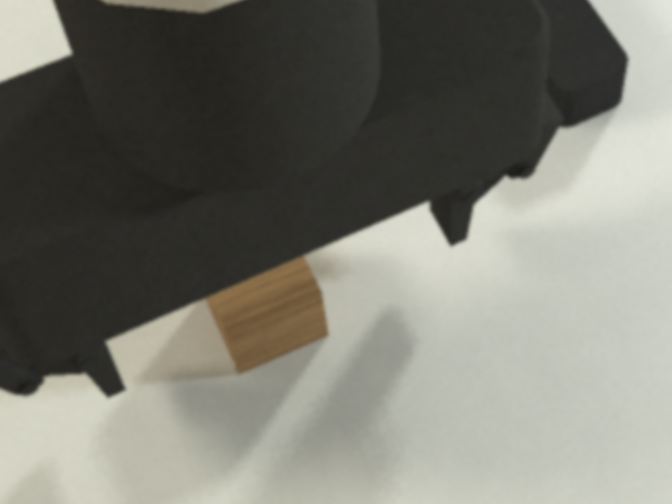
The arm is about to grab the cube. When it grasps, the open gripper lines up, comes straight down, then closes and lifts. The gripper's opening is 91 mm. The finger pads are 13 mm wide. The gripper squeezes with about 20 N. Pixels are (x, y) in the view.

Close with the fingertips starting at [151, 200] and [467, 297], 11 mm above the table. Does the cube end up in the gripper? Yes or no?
No
